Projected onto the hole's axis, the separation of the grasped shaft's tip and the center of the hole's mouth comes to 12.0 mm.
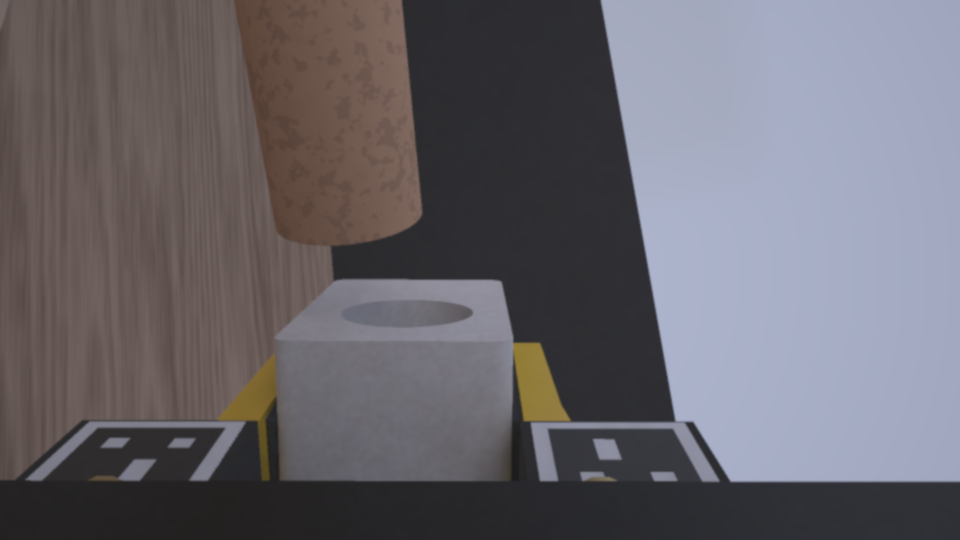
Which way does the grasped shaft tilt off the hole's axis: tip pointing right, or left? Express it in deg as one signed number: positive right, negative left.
6
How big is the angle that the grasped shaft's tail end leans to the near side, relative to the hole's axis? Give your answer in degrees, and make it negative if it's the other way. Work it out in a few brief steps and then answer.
If it were straight, the grasped shaft would be seen about 85° from end-on
It's seen about 70° from end-on
Its tail end leans 85 - 70 = 15° to the near side, so its tip points to the far side
So: 15
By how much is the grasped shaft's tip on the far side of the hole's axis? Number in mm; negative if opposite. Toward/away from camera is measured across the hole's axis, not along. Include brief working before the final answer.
Tip at (349, 217), hole at (407, 312)
Gap along the axis ≈ 12.0 mm
Pushed straight in, it lands at (352, 326)
Its miss has a component of 13.2 px to the near side
Scale that way ≈ 1.88 px/mm
Offset = 13.2 / 1.88 = 7.0 mm
So: -7.0
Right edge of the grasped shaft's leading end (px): (421, 210)
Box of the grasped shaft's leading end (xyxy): [276, 193, 421, 245]
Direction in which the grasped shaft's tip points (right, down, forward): [0.06, 0.91, 0.42]
